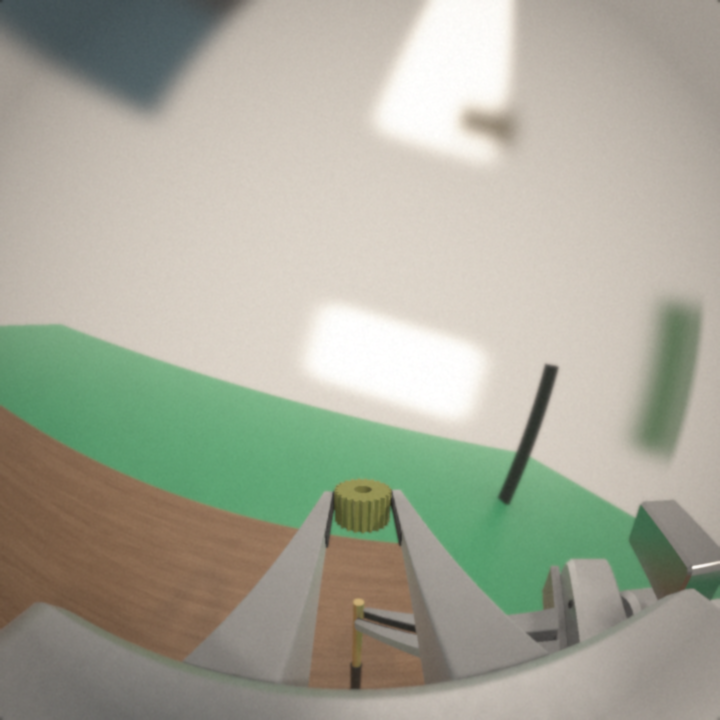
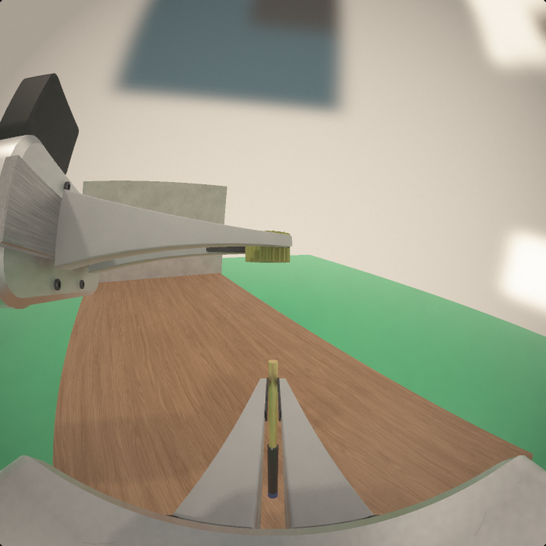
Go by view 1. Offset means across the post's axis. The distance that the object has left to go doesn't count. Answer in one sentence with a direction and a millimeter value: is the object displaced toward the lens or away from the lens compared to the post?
It is displaced 3 mm toward the lens.
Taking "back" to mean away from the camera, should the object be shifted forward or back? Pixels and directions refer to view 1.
back
